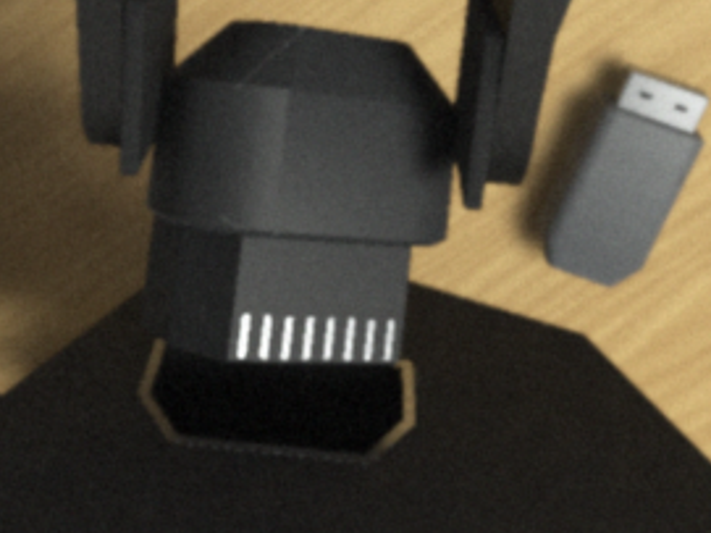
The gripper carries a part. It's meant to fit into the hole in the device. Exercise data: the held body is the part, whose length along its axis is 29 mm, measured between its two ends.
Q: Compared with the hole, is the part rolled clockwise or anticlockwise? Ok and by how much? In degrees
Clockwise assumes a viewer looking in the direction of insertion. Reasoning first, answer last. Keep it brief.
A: Across its leading end, its midline runs from (161, 342) to (393, 348)
Matched to the hole, that would run from (157, 329) to (410, 361)
So it's rolled about 27° anticlockwise
Final answer: 27° anticlockwise
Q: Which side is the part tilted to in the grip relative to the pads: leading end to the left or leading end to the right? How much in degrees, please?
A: 1° left
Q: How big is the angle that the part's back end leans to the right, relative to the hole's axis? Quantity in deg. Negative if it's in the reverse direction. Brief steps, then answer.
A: Leading end at (283, 345)
20 mm back along its center line: (309, 131)
If it were straight, that would be at (300, 147)
The difference has a component of 7.6 px to the right
At about 10.9 px/mm, that's 7.6 / 10.9 = 0.7 mm
Its back end leans asin(0.7 / 20) = 2° that way, so its leading end points to the left
Final answer: 2
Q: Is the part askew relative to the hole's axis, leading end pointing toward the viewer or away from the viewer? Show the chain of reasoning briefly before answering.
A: If it were straight, the part would be seen about 57° from end-on
It's seen about 79° from end-on
Its back end leans 79 - 57 = 22° away from the viewer, so its leading end points toward the viewer
Final answer: toward
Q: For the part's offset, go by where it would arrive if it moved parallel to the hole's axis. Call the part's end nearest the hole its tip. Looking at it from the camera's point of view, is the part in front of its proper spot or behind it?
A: front
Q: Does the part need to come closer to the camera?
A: No.
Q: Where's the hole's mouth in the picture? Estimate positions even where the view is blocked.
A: (277, 397)
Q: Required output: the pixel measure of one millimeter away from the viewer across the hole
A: 6.3
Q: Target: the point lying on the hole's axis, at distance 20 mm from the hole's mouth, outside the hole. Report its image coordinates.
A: (293, 209)
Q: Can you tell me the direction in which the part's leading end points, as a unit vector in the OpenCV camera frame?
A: [-0.12, 0.99, -0.09]
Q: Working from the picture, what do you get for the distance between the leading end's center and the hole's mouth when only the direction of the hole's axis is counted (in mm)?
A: 7.0
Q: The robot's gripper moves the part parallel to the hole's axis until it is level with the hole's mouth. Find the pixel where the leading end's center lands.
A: (277, 409)
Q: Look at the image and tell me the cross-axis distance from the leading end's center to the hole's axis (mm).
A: 1.9
